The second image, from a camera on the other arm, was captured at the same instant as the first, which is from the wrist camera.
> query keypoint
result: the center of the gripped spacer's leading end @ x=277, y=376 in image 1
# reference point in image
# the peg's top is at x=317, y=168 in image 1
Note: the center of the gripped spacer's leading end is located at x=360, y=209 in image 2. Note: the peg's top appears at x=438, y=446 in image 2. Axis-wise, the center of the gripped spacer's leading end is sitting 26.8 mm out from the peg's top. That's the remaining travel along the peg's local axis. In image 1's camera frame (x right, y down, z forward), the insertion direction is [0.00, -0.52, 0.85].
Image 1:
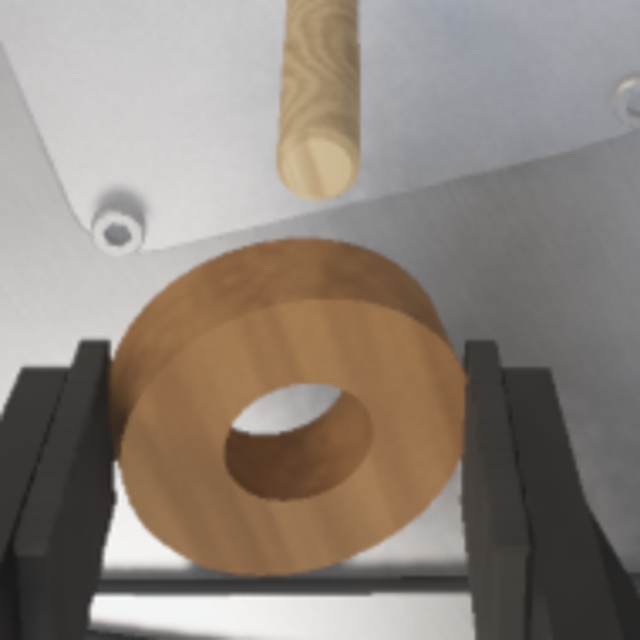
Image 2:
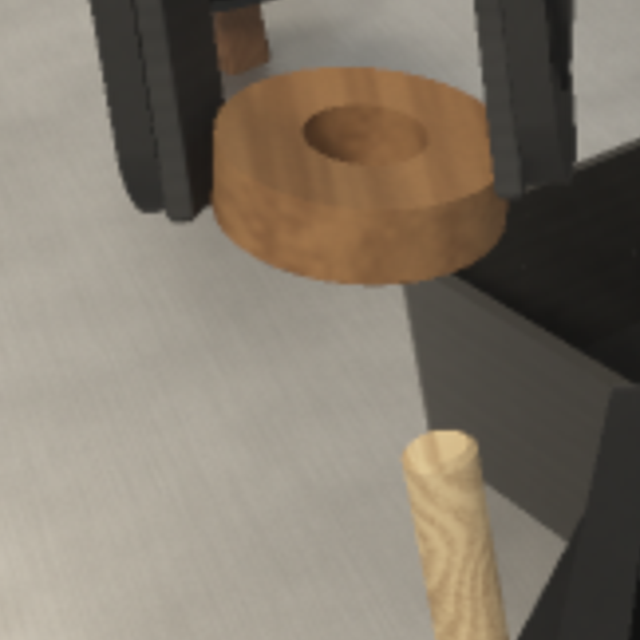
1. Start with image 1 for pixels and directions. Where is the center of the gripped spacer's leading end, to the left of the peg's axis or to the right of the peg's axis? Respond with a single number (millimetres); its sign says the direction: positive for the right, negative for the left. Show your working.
Leading end at x=277, y=376, peg at x=317, y=168
Gap along the axis ≈ 26.8 mm
Pushed straight on, it lands at x=287, y=190
Its miss has a component of 29.6 px to the left
Scale that way ≈ 11.66 px/mm
Offset = 29.6 / 11.66 = 2.5 mm
Answer: -2.5
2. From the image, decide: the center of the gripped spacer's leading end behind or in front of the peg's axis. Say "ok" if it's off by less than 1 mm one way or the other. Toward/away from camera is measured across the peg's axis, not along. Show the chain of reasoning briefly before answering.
Image 1: leading end at x=277, y=376, peg at x=317, y=168
Image 2: leading end at x=360, y=209, peg at x=438, y=446
Let g be the gap along the axis, d the offset away from image 1's camera, and s the offset to the right in image 1
s ≈ -2.5 mm
In image 1 it looks 15.6 mm out along the axis: 0.51 g + 0.86 d + 0.01 s = 15.6
In image 2 it looks 22.0 mm out along the axis: 0.85 g - 0.5 d - 0.14 s = 22.0
Solving: g = 26.8 mm, d = 2.3 mm
Answer: Behind
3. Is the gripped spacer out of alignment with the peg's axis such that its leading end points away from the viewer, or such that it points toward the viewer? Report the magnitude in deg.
3° toward
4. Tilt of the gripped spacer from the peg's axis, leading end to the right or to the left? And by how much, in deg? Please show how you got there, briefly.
Leading end at x=277, y=376
10 mm back along its center line: x=306, y=465
If it were straight, that would be at x=272, y=462
The difference has a component of 33.8 px to the right
At about 14.21 px/mm, that's 33.8 / 14.21 = 2.4 mm
Its tail end leans asin(2.4 / 10) = 14° that way, so its leading end points to the left
Answer: 14° left
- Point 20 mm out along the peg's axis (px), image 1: x=314, y=301
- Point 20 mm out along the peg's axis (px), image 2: x=405, y=262
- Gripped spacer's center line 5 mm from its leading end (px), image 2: x=364, y=160
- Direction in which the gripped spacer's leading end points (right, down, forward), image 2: [-0.16, 0.86, 0.49]
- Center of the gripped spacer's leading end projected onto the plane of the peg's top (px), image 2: x=407, y=460
